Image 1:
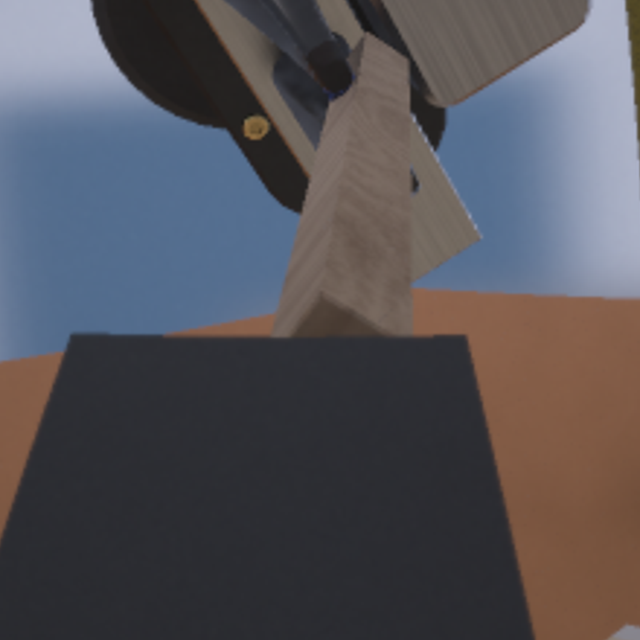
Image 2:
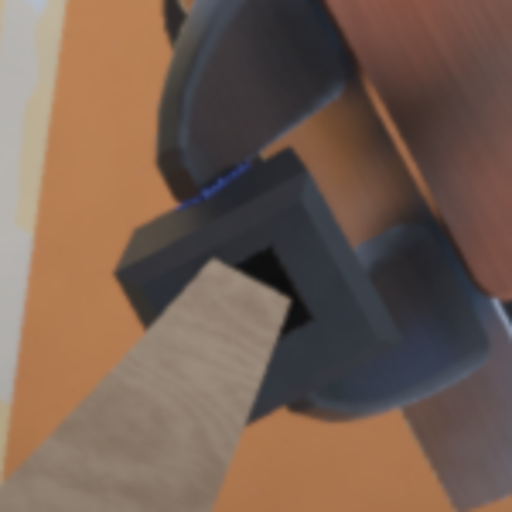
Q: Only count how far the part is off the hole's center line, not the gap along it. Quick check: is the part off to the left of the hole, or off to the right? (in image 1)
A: It's off to the right.
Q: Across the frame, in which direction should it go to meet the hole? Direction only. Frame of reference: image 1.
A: left
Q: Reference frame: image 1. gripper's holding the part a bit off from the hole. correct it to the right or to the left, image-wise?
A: to the left
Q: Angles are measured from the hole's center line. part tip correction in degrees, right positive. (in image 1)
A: 5
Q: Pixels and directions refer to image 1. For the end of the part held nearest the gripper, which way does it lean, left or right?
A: right
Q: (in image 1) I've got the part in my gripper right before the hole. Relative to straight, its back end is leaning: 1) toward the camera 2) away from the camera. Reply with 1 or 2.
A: 2
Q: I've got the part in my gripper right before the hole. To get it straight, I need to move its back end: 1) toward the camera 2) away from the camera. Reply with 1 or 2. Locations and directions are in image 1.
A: 1
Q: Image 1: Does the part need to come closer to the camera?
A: Yes.
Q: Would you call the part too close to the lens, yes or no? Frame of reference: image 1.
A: No
